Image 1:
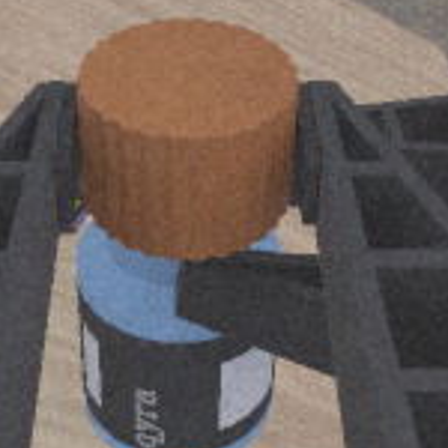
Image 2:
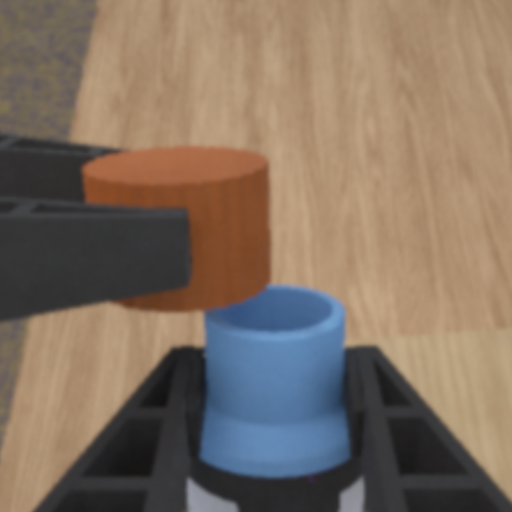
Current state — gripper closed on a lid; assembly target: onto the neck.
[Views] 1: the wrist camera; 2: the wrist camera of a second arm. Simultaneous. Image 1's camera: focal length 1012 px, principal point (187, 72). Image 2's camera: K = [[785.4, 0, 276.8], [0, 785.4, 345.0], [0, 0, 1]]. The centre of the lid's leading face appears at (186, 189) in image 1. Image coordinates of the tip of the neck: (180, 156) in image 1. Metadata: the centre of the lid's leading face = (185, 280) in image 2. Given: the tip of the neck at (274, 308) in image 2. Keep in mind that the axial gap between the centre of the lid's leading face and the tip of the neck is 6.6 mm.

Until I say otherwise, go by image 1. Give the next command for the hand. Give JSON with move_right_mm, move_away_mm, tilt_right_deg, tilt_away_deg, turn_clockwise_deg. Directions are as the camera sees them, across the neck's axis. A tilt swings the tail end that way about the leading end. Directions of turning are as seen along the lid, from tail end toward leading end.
{"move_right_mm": -1.2, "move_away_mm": 18.2, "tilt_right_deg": 0, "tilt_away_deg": 1, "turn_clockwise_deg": 0}
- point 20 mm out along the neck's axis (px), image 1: (180, 67)
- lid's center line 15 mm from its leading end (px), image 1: (187, 118)
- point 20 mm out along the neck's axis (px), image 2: (274, 214)
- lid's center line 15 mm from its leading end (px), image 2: (179, 208)
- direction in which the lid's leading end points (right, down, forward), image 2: [0.02, 0.91, 0.42]
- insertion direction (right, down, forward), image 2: [0.00, 0.91, 0.42]
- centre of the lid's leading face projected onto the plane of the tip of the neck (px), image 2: (186, 310)
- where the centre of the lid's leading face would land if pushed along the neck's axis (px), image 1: (186, 219)
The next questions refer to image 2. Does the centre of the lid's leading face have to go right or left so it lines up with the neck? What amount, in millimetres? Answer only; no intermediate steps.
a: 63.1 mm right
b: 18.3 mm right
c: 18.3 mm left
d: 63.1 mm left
b
